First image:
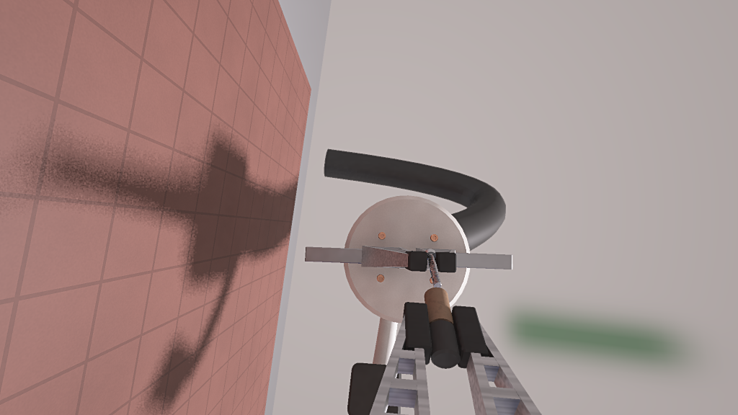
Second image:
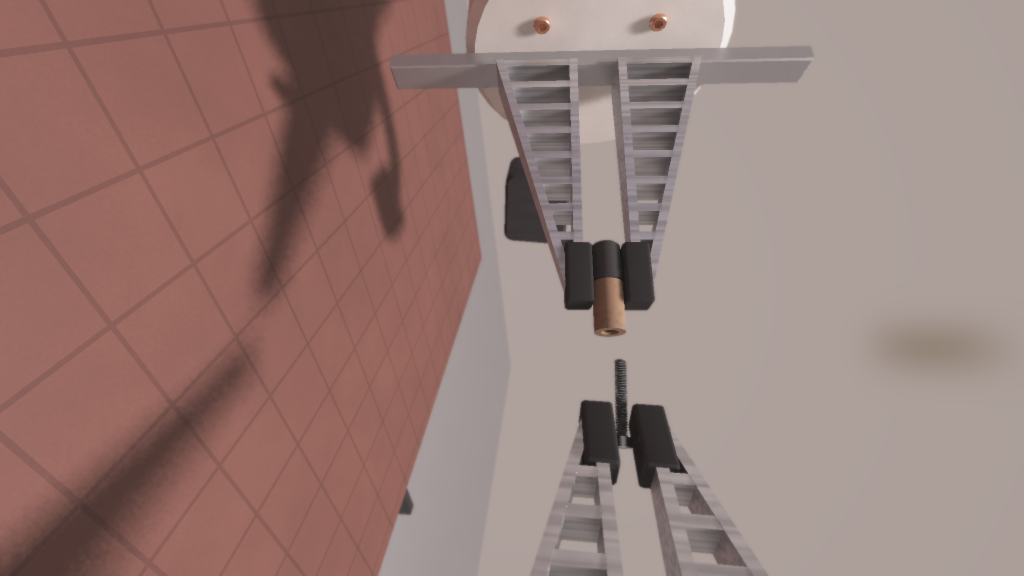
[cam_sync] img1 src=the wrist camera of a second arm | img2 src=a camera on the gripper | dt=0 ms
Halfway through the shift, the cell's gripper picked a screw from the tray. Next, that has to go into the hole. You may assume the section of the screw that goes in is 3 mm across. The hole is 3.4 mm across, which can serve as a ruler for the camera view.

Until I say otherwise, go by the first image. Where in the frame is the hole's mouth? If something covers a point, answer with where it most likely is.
[435, 296]
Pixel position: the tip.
[437, 286]
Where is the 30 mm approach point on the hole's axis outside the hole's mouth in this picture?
[428, 244]
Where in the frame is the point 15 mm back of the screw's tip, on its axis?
[431, 259]
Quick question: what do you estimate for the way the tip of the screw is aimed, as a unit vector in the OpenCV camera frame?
[-0.03, 0.48, -0.88]
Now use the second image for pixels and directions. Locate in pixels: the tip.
[620, 360]
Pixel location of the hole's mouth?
[610, 332]
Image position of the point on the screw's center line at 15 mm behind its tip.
[621, 426]
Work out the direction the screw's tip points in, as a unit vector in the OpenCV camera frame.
[0.08, -0.92, 0.38]
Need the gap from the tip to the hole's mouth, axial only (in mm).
7 mm
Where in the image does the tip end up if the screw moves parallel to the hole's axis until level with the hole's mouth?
[618, 329]
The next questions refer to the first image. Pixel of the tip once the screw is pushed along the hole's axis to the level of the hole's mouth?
[440, 301]
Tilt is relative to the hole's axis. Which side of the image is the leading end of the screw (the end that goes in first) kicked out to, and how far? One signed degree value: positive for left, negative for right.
-3°
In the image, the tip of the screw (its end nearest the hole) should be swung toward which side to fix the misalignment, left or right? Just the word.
left
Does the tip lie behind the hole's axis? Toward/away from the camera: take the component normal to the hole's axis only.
Yes
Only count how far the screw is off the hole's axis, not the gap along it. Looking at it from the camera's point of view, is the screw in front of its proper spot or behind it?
behind
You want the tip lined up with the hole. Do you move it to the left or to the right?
Left
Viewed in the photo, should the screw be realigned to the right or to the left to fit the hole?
Left
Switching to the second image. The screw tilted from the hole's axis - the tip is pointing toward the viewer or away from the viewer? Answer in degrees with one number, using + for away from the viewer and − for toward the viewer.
1
